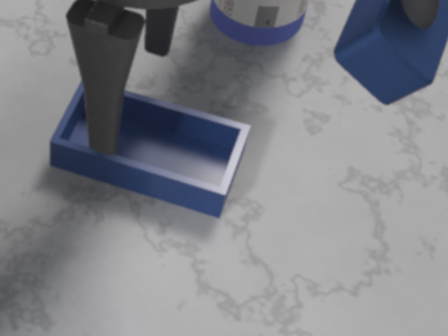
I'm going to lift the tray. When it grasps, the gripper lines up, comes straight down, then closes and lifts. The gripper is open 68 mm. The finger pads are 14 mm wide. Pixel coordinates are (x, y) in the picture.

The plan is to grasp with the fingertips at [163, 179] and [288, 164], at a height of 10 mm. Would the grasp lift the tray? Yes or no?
No
